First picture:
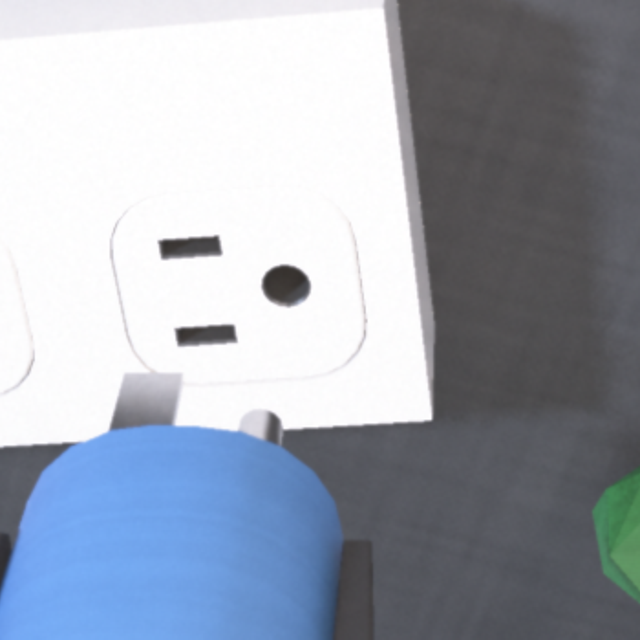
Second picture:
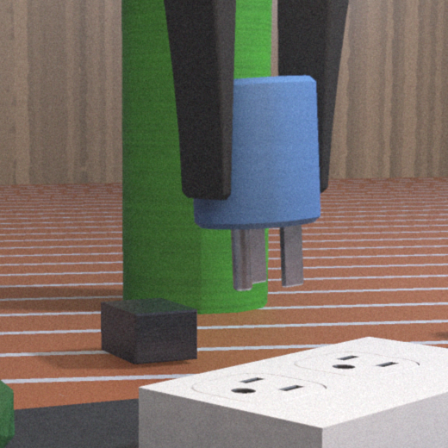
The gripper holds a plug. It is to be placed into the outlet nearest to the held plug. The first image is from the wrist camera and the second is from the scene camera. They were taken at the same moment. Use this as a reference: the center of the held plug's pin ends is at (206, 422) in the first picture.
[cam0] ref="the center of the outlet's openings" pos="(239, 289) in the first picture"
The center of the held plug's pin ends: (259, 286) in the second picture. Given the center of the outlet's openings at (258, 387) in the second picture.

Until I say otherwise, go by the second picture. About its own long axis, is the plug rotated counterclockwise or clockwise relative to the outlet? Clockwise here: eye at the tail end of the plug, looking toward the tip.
clockwise

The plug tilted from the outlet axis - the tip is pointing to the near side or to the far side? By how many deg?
near side, 1 deg

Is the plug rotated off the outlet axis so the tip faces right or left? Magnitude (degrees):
right, 3 deg

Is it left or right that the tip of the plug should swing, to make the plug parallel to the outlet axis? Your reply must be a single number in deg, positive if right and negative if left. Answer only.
-3

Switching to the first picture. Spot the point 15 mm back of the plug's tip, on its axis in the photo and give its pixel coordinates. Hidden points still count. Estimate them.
(187, 526)

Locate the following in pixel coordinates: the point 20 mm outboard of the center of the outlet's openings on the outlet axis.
(214, 390)

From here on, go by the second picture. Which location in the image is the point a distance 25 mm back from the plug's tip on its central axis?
(255, 187)

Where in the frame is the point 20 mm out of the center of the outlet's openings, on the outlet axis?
(259, 309)

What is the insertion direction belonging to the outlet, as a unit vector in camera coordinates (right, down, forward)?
[0.01, 0.99, 0.13]

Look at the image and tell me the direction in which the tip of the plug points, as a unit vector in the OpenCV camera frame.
[0.06, 0.99, 0.11]

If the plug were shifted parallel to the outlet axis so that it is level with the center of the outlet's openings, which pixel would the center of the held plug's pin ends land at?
(258, 387)

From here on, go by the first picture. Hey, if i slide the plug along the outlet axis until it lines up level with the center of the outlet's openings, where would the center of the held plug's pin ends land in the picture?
(238, 288)
